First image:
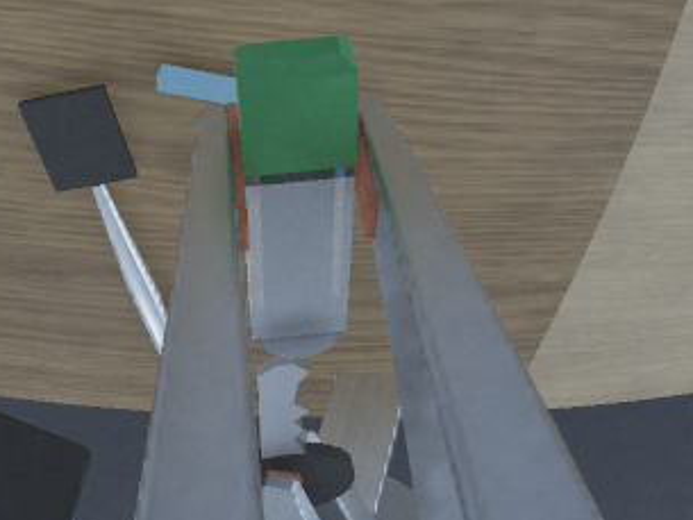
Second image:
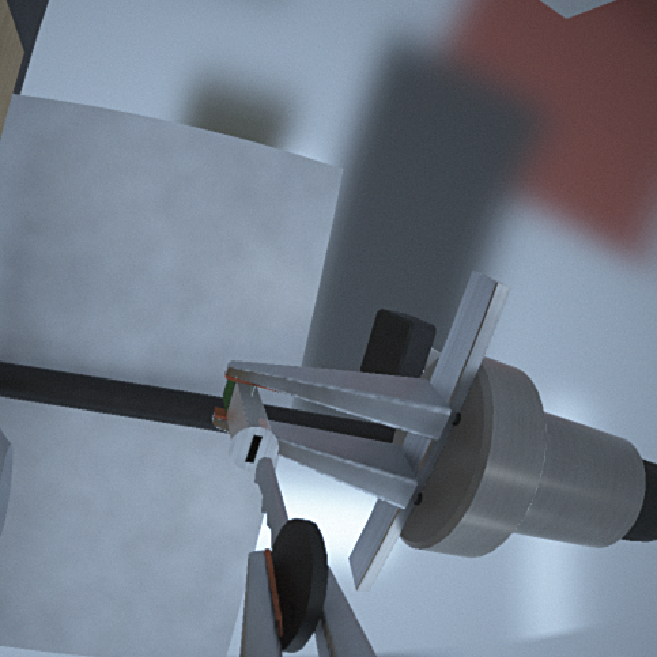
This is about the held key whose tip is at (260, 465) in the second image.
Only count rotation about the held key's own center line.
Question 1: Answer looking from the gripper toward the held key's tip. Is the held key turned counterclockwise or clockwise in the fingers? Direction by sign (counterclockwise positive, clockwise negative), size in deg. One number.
-21.3
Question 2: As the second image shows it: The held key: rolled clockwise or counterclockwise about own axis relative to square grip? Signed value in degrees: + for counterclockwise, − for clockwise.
-21.3
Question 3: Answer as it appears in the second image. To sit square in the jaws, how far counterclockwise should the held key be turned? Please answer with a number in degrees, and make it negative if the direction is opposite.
21.3
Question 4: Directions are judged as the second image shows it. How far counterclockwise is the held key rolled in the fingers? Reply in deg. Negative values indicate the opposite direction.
-21.3
